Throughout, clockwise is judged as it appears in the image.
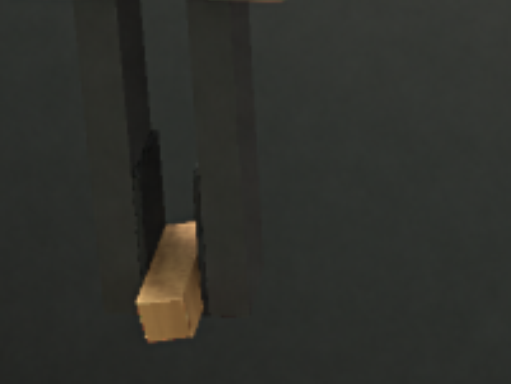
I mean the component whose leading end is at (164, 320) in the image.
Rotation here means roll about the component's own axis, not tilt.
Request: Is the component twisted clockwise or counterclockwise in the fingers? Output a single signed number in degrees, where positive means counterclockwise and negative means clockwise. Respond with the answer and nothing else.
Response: 10
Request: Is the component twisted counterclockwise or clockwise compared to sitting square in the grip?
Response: Counterclockwise
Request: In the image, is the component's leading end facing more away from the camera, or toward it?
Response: Toward
